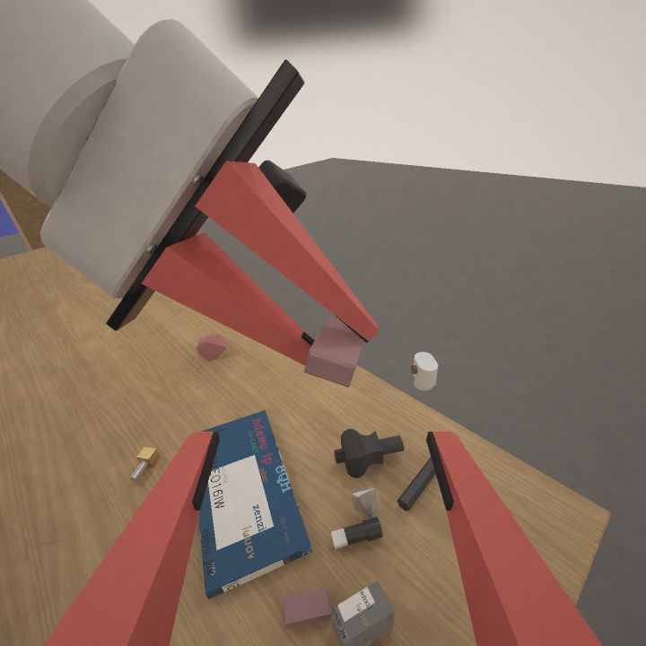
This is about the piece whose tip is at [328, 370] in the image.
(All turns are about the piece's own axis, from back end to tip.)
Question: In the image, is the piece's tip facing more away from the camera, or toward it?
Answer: toward
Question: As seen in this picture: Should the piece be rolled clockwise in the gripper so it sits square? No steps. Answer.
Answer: yes
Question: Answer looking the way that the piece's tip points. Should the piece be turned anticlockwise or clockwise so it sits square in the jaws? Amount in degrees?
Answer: 28 degrees anticlockwise
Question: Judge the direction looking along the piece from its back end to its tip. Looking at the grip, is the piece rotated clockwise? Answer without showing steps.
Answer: yes
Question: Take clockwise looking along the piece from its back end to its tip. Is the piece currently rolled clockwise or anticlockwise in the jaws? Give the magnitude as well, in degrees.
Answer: 28 degrees clockwise
